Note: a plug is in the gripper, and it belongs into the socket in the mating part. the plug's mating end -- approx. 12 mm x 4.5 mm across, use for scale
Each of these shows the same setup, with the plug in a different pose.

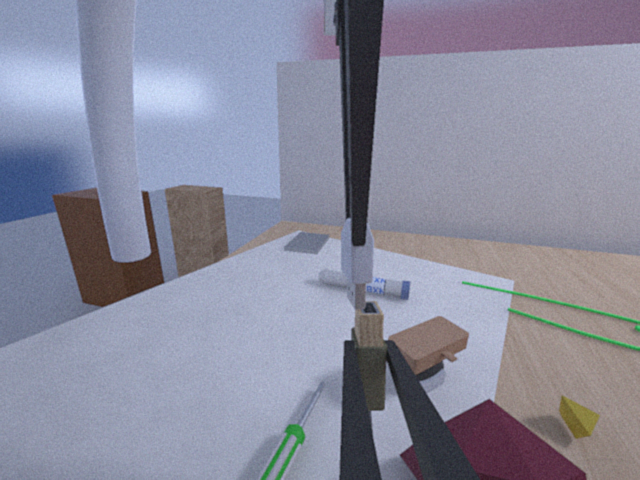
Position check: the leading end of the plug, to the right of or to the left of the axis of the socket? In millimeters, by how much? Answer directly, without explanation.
left, 5.4 mm

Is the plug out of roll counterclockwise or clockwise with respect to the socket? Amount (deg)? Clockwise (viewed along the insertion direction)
counterclockwise, 11 deg
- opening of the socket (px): [368, 307]

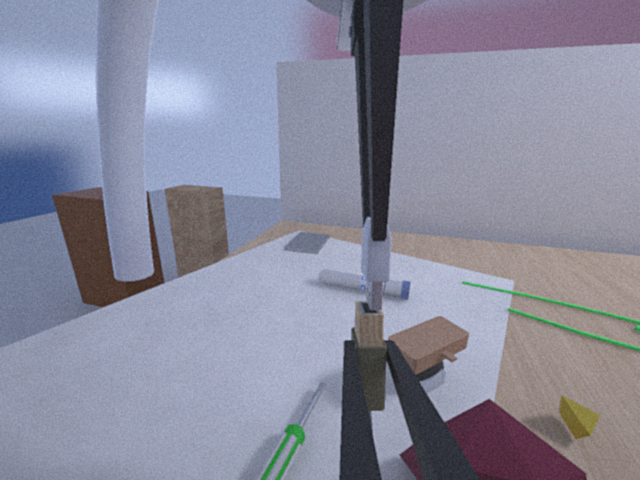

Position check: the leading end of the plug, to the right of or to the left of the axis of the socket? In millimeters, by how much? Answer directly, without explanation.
right, 2.1 mm

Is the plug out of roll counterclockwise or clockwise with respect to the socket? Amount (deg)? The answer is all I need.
0 deg

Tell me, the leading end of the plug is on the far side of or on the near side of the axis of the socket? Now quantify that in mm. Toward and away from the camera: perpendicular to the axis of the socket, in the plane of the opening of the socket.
near side, 3.4 mm
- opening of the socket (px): [368, 307]

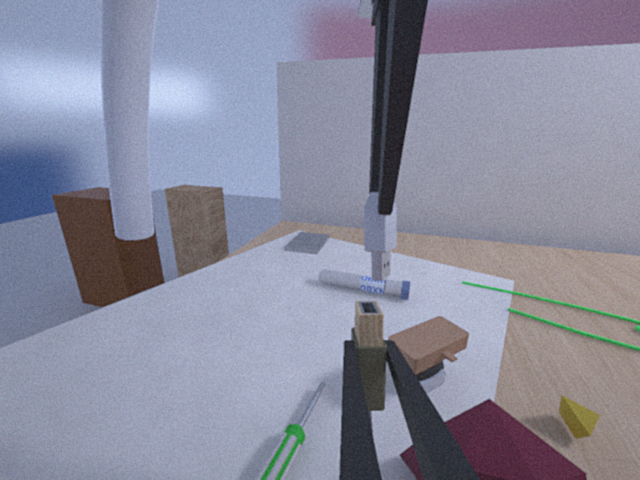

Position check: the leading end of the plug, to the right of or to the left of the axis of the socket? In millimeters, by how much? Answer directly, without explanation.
right, 5.0 mm

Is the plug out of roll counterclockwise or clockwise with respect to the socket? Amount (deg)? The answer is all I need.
clockwise, 29 deg

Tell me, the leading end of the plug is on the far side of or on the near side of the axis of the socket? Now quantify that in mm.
far side, 1.9 mm
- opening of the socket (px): [368, 307]

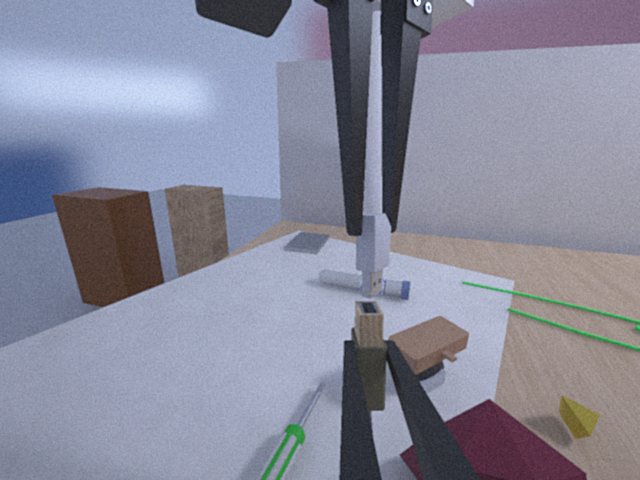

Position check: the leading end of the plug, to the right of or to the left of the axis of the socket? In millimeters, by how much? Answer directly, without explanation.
right, 1.4 mm

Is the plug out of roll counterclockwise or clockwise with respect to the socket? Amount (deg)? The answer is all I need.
clockwise, 35 deg

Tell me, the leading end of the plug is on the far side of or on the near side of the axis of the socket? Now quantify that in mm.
far side, 7.5 mm
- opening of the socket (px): [368, 307]

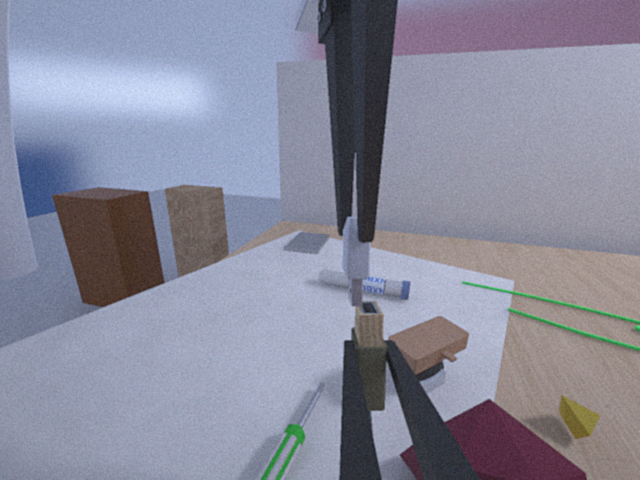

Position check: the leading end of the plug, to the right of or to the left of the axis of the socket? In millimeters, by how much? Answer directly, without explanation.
left, 5.8 mm

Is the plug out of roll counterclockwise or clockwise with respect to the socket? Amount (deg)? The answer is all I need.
counterclockwise, 2 deg

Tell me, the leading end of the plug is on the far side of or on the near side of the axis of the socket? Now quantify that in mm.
near side, 1.0 mm
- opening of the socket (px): [368, 307]

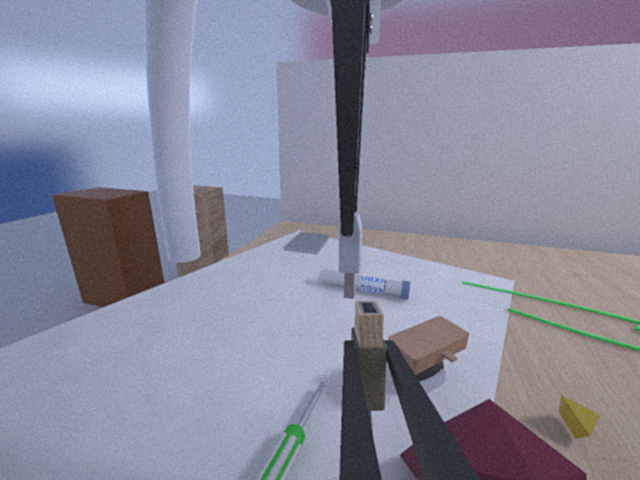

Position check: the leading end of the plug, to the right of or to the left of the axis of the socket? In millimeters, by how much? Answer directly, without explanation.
left, 8.2 mm

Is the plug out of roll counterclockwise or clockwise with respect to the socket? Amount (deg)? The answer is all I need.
clockwise, 9 deg

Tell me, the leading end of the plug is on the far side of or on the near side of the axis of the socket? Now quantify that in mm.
far side, 5.5 mm
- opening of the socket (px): [368, 307]

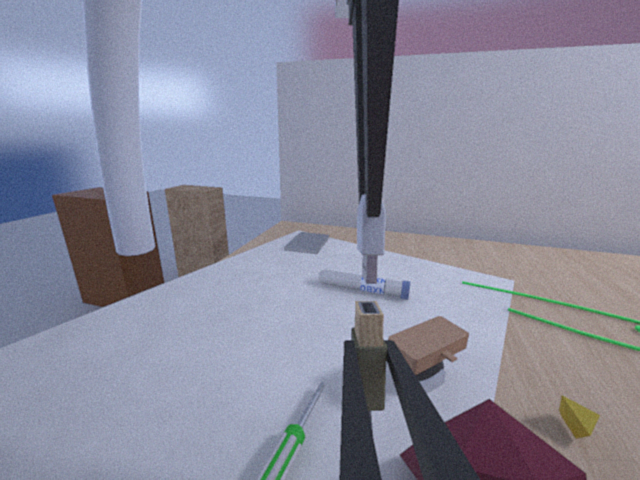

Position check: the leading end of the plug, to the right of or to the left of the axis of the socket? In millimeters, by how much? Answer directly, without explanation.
0.0 mm

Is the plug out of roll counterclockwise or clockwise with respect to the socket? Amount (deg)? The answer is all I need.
0 deg

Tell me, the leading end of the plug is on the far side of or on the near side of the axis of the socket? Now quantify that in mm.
0.0 mm
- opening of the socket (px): [368, 307]

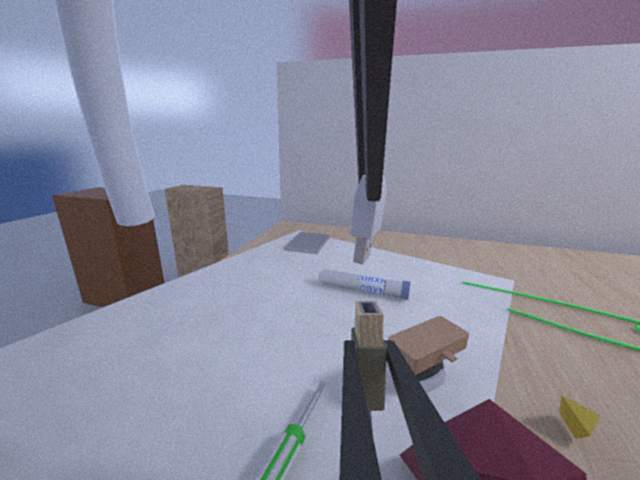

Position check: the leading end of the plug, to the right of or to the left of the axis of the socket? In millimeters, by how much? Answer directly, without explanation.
left, 3.2 mm

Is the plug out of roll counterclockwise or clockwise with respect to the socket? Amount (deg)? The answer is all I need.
clockwise, 23 deg

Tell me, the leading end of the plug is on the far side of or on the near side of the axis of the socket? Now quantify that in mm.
far side, 3.3 mm
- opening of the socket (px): [368, 307]
